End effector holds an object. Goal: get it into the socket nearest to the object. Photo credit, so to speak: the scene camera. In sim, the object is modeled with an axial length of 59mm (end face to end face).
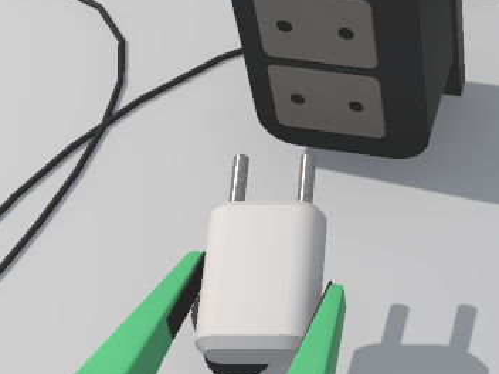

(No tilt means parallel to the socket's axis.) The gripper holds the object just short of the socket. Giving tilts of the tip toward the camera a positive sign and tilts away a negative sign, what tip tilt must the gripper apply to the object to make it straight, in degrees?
-8°
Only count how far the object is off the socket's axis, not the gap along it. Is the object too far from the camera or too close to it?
Too far from the camera, by 9.5 mm.
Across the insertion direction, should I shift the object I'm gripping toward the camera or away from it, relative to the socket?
I should shift it toward the camera.
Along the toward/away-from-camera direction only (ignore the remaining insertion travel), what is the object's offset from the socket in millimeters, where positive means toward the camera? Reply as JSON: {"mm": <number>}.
{"mm": -9.5}
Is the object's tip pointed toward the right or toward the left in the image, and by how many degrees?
Toward the left, 13°
